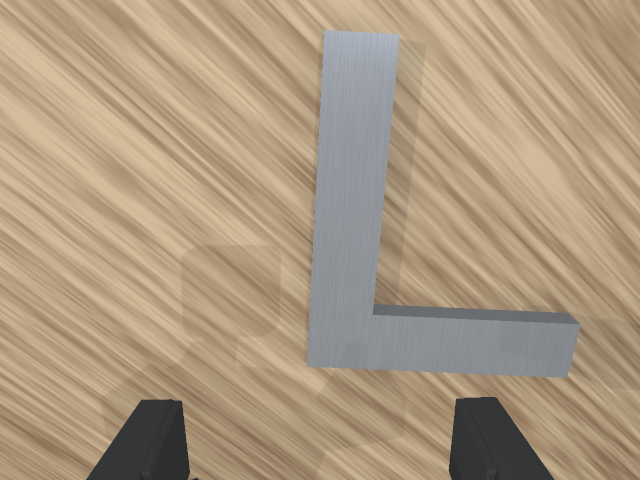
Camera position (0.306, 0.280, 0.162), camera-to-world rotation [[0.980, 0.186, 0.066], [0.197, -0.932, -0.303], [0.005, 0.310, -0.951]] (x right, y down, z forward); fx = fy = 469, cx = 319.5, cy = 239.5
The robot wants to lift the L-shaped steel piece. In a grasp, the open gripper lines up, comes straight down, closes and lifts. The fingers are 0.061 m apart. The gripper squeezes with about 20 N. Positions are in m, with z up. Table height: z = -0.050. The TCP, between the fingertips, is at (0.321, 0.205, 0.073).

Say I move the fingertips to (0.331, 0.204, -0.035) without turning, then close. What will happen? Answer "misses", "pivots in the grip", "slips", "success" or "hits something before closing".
misses

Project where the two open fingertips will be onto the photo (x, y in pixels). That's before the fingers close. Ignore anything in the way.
(272, 272) and (407, 271)

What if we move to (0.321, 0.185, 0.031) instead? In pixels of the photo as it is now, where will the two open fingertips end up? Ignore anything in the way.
(213, 395) and (399, 393)

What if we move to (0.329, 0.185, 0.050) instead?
(227, 438) and (436, 436)
